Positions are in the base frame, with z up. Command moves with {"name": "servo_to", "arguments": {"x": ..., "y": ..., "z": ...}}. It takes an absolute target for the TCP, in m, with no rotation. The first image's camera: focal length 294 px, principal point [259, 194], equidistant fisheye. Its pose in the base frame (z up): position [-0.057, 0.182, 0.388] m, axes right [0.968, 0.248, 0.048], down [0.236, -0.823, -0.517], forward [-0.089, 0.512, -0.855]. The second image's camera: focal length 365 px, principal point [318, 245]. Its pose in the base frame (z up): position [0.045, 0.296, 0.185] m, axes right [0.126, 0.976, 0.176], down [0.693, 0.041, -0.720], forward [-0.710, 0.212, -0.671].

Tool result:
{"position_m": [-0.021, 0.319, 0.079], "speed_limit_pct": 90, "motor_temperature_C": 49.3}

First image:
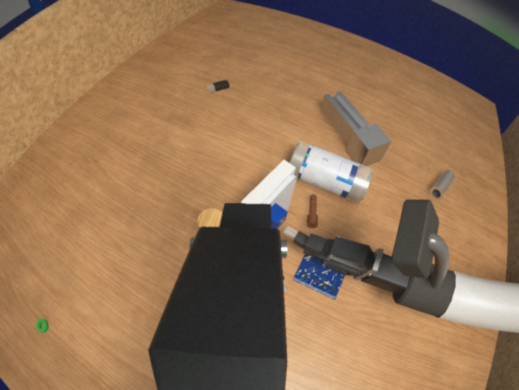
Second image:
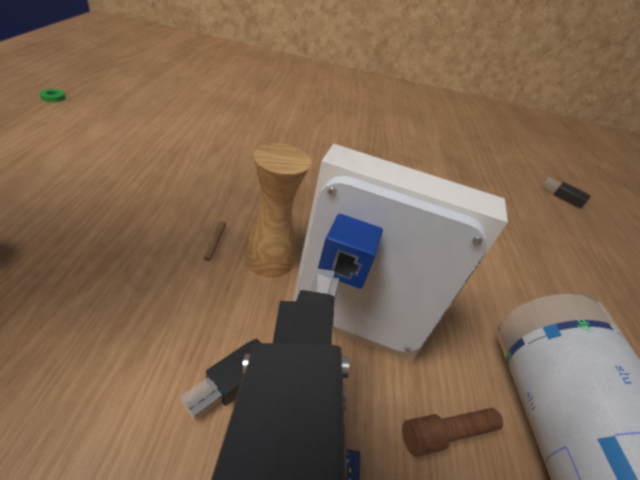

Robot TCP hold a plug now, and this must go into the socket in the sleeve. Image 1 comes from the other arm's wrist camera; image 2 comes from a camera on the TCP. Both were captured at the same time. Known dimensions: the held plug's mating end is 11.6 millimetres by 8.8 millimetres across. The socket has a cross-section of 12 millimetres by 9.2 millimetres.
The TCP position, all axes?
[-0.021, 0.319, 0.079]
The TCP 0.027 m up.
{"name": "servo_to", "arguments": {"x": -0.021, "y": 0.319, "z": 0.106}}
